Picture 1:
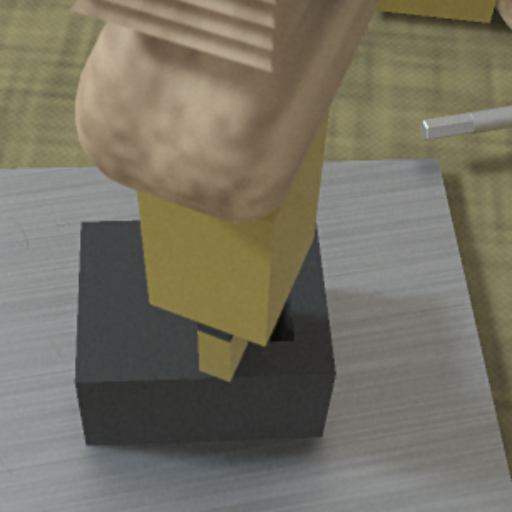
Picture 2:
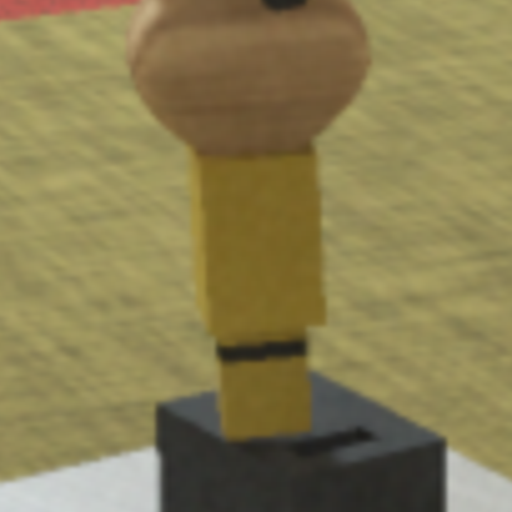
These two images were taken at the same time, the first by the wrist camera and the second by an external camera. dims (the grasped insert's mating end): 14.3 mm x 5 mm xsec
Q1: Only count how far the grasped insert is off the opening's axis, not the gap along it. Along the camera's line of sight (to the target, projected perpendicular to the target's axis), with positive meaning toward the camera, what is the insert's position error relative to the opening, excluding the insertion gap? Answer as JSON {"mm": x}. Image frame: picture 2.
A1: {"mm": -0.9}
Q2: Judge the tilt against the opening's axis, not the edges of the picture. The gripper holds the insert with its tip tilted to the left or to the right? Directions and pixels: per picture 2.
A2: The tip is tilted to the right.
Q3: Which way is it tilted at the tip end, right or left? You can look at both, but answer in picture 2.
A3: right
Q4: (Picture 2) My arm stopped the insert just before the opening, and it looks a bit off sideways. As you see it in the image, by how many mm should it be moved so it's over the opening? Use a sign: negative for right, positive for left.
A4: -10.5 mm
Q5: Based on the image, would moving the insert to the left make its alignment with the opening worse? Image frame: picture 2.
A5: Yes
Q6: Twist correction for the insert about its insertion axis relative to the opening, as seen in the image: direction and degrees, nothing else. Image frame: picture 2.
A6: counterclockwise 26°
